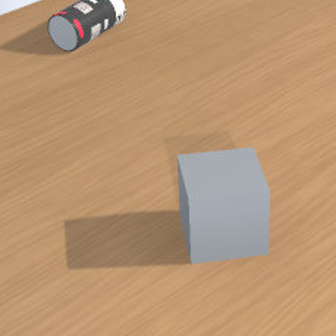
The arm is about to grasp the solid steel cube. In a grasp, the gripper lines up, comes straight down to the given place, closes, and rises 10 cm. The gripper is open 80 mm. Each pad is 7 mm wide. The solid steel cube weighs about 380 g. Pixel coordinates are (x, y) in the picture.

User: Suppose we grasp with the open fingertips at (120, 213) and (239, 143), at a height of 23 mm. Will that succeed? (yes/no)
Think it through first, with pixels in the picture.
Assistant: Way in: clear.
The fingers overlap it by 13 mm from their tips.
They only catch its edge, so the first finger pushes it aside.
Answer: no
